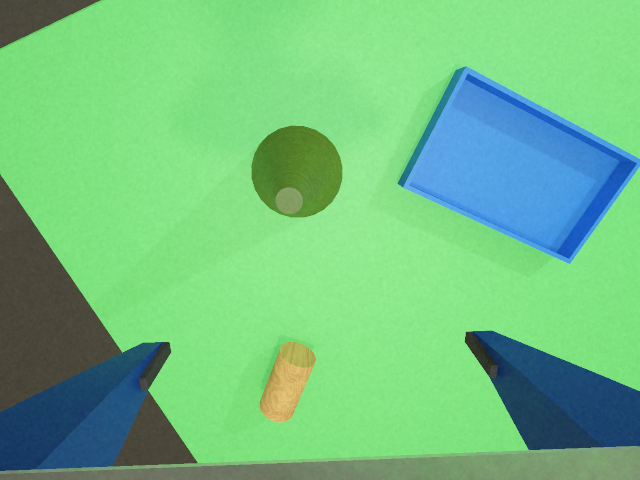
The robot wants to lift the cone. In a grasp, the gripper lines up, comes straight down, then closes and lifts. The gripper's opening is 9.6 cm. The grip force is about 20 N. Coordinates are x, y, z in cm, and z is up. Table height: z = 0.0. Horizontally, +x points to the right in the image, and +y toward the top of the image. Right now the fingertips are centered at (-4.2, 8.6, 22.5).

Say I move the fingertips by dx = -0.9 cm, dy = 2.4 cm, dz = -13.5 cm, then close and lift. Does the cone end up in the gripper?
Yes.

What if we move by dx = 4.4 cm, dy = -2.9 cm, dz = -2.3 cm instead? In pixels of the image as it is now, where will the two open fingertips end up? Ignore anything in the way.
(308, 371) and (536, 362)

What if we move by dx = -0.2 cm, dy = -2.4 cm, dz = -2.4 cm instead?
(197, 359) and (428, 351)
